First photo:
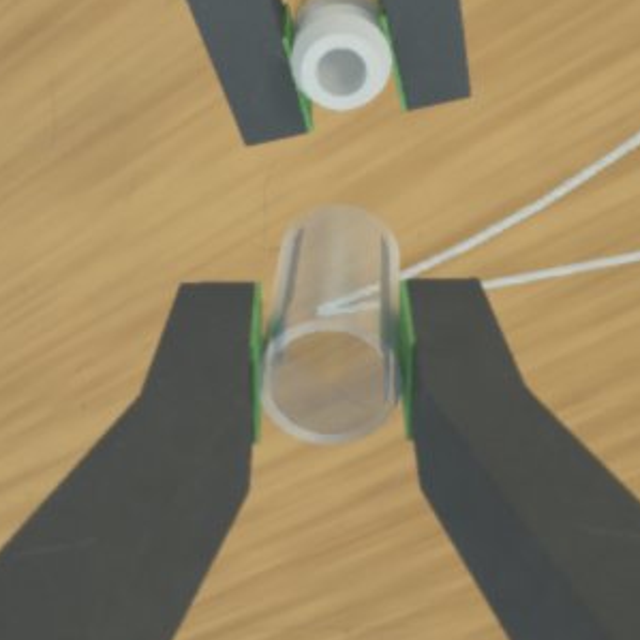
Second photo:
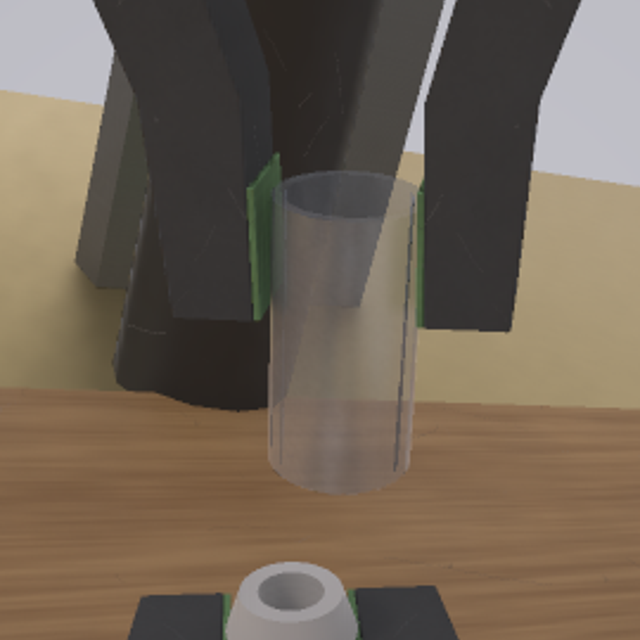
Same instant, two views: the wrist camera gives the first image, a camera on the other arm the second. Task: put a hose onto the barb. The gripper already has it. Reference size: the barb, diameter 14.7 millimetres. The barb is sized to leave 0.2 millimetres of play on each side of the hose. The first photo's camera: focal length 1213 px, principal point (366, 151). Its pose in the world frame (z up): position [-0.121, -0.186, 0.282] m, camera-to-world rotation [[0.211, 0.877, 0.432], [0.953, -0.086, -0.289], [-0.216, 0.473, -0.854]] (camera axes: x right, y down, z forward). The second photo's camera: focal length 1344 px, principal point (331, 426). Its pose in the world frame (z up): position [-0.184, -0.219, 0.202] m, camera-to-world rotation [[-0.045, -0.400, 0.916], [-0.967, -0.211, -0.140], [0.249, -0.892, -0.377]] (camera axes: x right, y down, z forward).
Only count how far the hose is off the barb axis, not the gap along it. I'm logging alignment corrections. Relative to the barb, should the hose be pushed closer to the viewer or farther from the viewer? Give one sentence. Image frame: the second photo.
It should be pushed closer to the viewer.

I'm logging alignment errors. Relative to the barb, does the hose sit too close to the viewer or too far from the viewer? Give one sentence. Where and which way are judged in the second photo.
It sits too far from the viewer.

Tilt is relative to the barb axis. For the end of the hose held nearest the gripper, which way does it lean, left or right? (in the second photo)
right

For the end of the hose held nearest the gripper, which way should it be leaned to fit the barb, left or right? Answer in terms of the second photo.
left

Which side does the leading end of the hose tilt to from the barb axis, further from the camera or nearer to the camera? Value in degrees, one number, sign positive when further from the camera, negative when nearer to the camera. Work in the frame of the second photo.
1

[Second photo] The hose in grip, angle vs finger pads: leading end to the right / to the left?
Left

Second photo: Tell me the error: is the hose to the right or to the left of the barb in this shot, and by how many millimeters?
To the right, 5.8 millimeters

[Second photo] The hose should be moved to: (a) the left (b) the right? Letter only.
a
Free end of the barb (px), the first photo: (341, 72)
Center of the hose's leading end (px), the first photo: (339, 258)
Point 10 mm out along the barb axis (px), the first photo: (341, 95)
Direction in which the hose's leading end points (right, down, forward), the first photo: [0.02, -0.36, 0.93]
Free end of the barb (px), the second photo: (291, 591)
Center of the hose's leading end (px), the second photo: (339, 458)
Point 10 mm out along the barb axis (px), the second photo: (289, 512)
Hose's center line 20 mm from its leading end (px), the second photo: (344, 315)
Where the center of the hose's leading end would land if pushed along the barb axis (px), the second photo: (339, 461)
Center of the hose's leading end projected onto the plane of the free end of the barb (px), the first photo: (339, 256)

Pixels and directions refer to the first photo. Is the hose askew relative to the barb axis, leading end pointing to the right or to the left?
Right

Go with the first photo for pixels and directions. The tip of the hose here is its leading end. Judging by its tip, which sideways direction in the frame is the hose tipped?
Right
